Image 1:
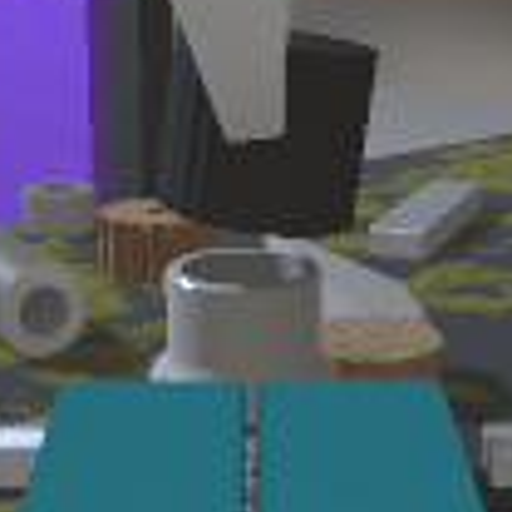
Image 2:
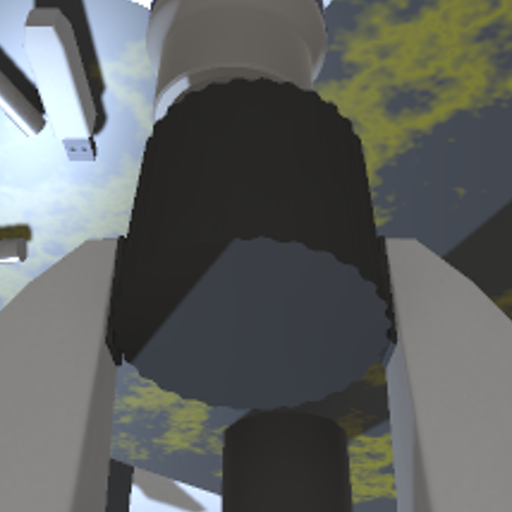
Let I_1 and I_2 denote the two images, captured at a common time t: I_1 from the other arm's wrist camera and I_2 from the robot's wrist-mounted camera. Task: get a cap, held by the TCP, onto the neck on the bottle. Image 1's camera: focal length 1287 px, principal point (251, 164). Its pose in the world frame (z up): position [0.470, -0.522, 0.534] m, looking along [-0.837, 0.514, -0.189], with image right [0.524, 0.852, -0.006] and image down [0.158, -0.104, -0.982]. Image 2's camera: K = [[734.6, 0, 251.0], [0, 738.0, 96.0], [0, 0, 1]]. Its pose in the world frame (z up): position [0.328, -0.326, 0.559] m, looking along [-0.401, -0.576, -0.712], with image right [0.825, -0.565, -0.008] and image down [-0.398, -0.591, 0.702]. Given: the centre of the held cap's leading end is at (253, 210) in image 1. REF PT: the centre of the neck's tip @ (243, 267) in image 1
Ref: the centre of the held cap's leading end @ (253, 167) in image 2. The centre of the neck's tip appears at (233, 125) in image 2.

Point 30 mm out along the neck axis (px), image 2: (228, 273)
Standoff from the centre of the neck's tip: 11 mm
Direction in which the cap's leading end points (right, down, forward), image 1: [-0.13, 0.97, 0.18]
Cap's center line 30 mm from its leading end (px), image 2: (250, 322)
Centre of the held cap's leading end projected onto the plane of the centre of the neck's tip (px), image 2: (254, 116)

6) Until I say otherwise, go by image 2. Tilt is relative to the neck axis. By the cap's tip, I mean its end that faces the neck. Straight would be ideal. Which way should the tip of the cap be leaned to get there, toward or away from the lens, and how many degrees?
Toward the lens, 8°

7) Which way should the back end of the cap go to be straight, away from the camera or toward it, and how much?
Away from the camera, 8 degrees.

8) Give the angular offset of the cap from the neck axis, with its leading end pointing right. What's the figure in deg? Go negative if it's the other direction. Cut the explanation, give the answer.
+1
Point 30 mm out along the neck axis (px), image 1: (242, 106)
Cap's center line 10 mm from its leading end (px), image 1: (261, 156)

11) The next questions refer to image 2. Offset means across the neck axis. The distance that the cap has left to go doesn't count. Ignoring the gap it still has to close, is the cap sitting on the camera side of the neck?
Yes

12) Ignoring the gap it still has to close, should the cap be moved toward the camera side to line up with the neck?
No
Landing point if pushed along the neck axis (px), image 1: (254, 272)
